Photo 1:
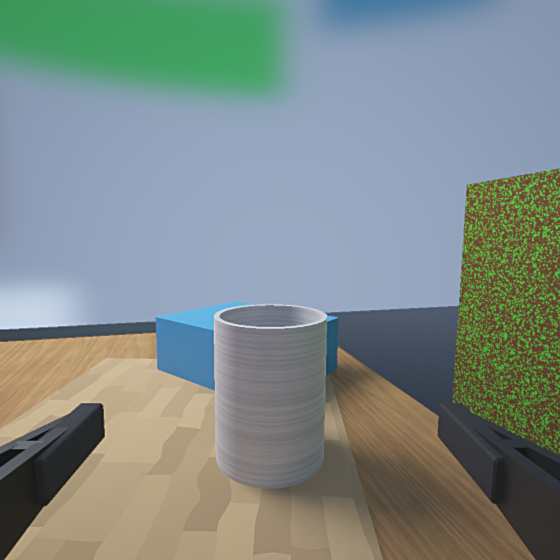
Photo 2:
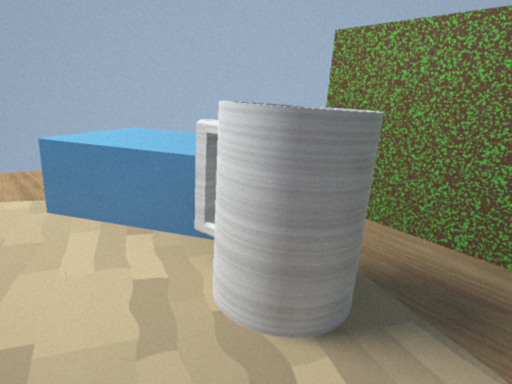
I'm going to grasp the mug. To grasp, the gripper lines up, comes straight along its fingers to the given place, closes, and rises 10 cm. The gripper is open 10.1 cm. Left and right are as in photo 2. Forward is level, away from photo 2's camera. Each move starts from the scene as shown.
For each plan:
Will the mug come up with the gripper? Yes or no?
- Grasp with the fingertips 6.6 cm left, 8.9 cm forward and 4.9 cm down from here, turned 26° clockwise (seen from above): No
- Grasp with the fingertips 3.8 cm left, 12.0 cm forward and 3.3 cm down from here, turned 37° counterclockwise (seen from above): No
